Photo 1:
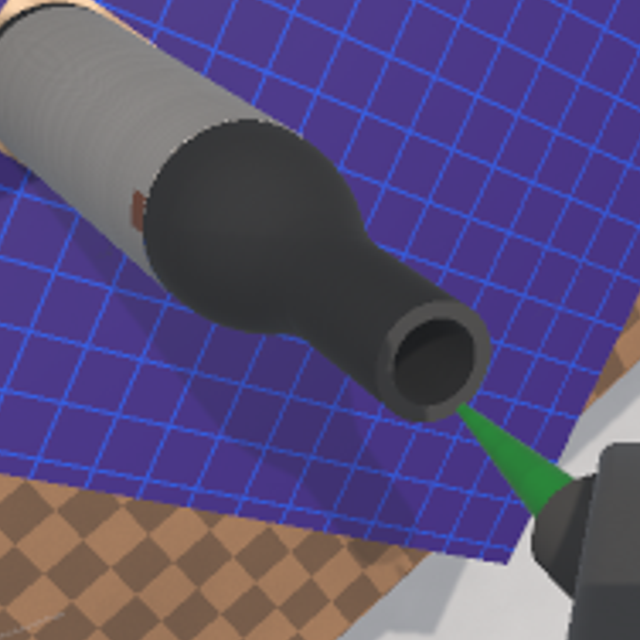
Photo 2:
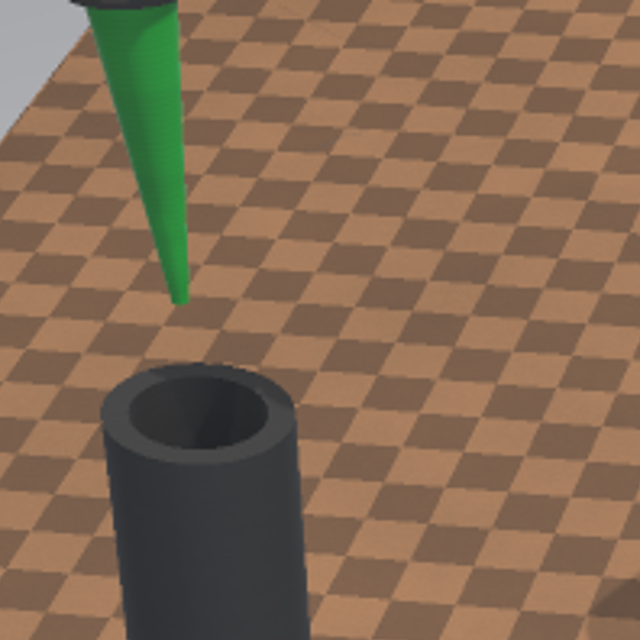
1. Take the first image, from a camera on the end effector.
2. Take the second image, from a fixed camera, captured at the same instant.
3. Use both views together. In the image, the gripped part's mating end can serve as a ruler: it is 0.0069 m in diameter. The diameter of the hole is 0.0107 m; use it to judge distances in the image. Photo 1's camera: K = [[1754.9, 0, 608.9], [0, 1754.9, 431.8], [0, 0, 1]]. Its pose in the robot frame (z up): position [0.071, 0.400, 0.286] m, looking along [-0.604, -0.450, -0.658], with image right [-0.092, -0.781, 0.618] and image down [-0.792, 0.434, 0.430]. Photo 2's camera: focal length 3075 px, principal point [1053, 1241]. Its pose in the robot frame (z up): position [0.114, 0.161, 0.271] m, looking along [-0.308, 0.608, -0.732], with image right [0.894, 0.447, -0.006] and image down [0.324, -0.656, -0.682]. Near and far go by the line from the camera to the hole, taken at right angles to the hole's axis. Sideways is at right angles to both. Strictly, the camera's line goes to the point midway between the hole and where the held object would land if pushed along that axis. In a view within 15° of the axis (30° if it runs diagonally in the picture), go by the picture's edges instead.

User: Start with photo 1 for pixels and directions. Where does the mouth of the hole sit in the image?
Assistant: [434, 362]
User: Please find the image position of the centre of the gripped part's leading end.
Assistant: [462, 409]
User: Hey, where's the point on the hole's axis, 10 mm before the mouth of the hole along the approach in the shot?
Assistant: [477, 394]
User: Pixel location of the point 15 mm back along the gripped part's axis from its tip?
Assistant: [530, 475]
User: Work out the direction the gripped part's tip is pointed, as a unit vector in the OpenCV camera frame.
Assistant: [-0.54, -0.48, 0.70]
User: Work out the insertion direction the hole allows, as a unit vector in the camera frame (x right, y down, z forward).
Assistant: [-0.55, -0.38, 0.75]
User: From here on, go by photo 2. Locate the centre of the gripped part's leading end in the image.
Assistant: [180, 301]
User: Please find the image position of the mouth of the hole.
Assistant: [198, 412]
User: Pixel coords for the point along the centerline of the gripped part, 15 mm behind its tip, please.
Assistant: [148, 109]
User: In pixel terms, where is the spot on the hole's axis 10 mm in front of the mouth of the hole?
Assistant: [188, 297]
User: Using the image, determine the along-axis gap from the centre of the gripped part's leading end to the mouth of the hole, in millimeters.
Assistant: 8.3
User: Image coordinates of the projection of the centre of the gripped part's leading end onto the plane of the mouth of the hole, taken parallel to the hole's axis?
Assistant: [189, 396]
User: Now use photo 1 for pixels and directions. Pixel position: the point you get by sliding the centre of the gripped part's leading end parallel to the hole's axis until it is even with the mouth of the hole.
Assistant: [427, 382]
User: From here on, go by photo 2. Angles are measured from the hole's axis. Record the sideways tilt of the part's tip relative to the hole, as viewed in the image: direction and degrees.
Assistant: Right, 4°
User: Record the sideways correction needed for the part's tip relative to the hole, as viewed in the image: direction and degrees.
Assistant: Left, 4°
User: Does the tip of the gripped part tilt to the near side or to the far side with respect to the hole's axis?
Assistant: Near side
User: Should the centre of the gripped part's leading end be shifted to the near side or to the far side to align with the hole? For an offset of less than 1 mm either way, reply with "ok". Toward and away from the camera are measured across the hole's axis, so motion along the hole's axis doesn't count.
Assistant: Near side
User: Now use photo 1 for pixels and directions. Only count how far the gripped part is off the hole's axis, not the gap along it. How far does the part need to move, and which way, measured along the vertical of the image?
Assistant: 2.3 mm toward the top
